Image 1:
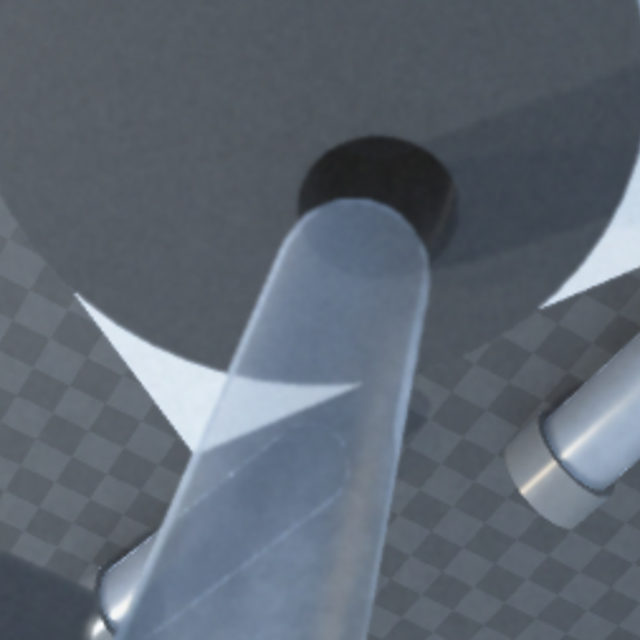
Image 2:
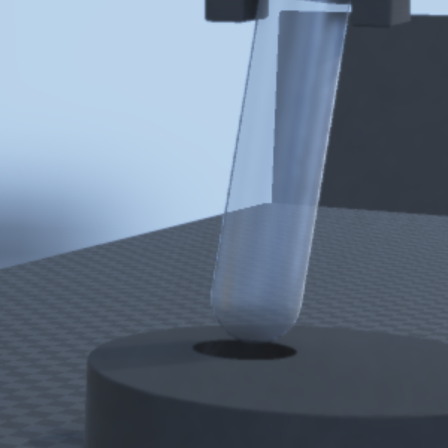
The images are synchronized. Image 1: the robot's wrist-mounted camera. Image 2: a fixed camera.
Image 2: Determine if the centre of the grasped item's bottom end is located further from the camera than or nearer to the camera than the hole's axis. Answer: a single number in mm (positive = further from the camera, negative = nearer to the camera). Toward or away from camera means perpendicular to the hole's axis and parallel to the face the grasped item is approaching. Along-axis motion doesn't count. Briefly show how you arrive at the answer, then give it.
Image 2: tip at (249, 342), hole at (244, 349)
Image 1: tip at (365, 235), hole at (378, 209)
Let g be the gap along the axis, d the offset away from image 2's camera, and s the offset to the right in image 2
s ≈ 1.0 mm
In image 2 it looks 1.6 mm out along the axis: 0.98 g + 0.19 d = 1.6
In image 1 it looks 3.5 mm out along the axis: 0.48 g + 0.86 d - 0.18 s = 3.5
Solving: g = 0.9 mm, d = 3.8 mm
So: 3.8
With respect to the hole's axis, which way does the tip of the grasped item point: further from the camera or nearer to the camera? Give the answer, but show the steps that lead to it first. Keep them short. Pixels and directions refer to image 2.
If it were straight, the grasped item would be seen about 79° from end-on
It's seen about 84° from end-on
Its rear end leans 84 - 79 = 5° further from the camera, so its tip points nearer to the camera
So: Nearer
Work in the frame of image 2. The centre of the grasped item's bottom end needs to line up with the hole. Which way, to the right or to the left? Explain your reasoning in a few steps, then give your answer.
Tip at (249, 342), hole at (244, 349)
Gap along the axis ≈ 0.9 mm
Pushed straight in, it lands at (249, 346)
Its miss has a component of 4.6 px to the right
Scale that way ≈ 4.75 px/mm
Offset = 4.6 / 4.75 = 1.0 mm
So: Left
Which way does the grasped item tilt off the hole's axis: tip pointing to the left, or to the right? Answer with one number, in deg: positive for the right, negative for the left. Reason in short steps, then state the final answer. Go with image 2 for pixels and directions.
Tip at (249, 342)
50 mm back along its center line: (287, 109)
If it were straight, that would be at (258, 106)
The difference has a component of 28.7 px to the right
At about 4.73 px/mm, that's 28.7 / 4.73 = 6.1 mm
Its rear end leans asin(6.1 / 50) = 7° that way, so its tip points to the left
So: -7
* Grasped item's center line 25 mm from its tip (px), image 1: (329, 355)
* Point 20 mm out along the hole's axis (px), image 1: (375, 293)
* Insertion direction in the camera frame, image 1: [0.04, -0.36, 0.93]
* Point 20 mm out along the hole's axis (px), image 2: (248, 254)
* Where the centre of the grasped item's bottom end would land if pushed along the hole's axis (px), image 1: (365, 232)
